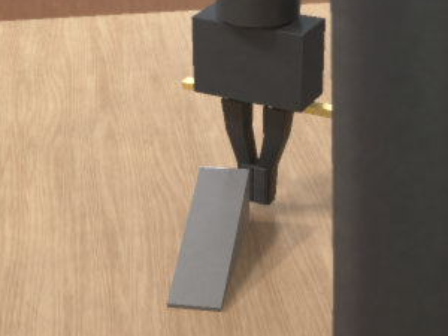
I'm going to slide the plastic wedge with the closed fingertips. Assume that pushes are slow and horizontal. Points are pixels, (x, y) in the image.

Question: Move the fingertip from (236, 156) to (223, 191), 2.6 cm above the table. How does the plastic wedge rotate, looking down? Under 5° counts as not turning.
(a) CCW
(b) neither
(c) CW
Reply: b
